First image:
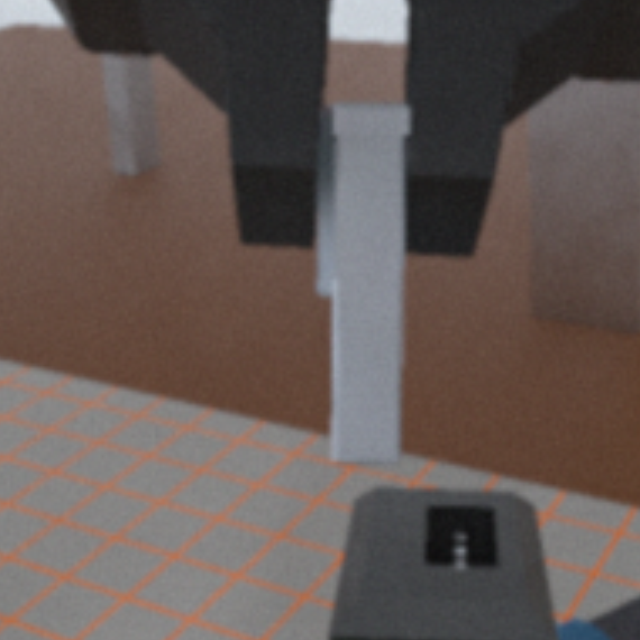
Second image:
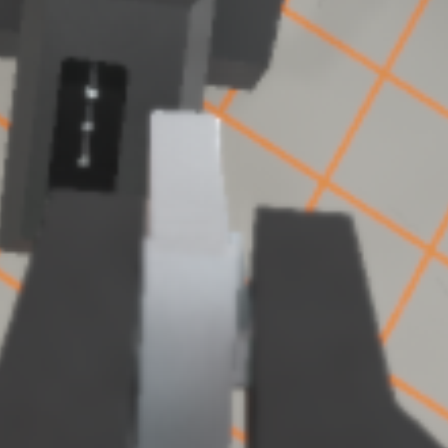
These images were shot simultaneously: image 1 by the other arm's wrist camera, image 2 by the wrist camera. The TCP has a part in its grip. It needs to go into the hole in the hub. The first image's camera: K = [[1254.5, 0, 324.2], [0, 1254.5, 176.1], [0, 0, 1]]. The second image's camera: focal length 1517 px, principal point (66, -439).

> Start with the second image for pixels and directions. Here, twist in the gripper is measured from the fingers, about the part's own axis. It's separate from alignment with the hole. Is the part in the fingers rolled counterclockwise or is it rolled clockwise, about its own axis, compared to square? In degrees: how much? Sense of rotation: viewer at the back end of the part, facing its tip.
0.0 degrees
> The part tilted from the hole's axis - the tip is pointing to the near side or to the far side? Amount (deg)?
Near side, 2.4 degrees
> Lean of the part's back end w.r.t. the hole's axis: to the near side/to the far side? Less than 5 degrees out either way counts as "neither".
neither
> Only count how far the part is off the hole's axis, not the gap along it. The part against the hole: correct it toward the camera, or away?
toward the camera
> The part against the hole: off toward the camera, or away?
away
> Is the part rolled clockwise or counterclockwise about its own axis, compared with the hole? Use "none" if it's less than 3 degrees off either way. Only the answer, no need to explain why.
Counterclockwise
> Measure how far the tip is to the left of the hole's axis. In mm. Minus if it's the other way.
-8
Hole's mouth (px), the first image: (461, 534)
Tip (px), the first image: (365, 443)
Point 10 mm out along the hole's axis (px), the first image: (462, 420)
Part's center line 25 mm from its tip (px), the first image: (369, 150)
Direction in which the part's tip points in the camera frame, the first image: [-0.01, 1.00, 0.09]
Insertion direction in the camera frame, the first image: [0.00, 0.99, 0.13]
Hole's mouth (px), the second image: (87, 132)
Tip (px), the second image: (181, 183)
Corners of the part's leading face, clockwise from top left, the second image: (151, 108), (217, 113), (211, 257), (145, 253)
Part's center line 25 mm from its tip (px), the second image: (186, 330)
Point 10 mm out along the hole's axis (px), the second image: (83, 171)
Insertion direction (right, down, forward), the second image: [0.05, 0.06, 1.00]
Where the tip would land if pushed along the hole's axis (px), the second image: (178, 153)
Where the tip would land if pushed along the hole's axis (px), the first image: (365, 527)
